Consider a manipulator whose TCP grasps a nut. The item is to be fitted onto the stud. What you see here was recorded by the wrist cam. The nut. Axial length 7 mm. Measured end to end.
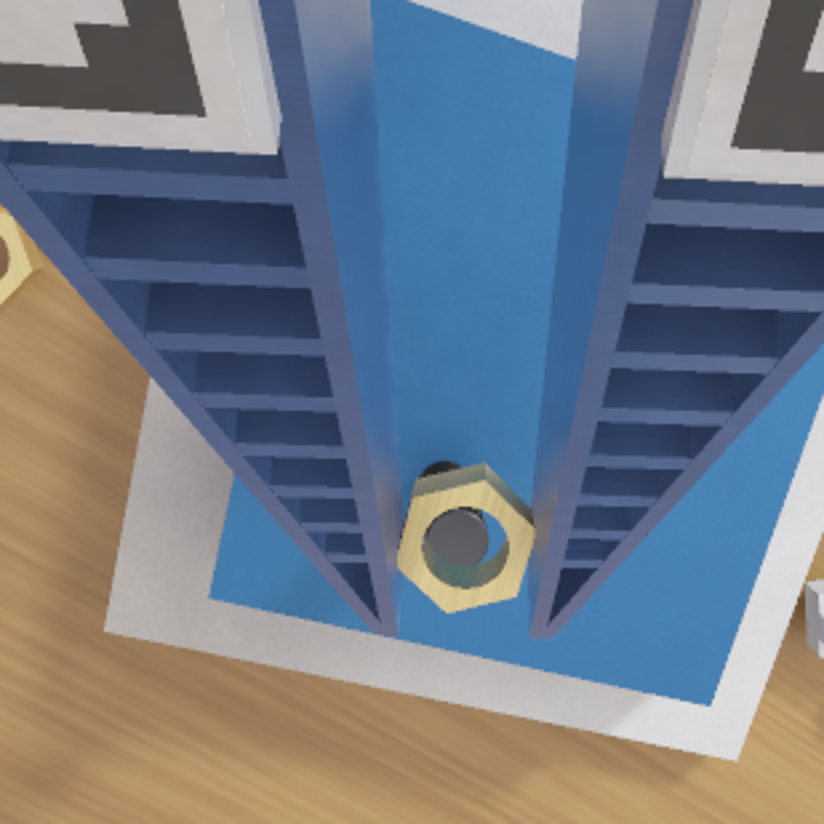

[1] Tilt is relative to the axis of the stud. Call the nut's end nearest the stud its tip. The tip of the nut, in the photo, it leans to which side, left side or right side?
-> right

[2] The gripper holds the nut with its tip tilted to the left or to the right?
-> The tip is tilted to the right.

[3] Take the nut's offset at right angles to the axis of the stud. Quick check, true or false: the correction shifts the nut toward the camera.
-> False

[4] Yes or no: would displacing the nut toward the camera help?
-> No
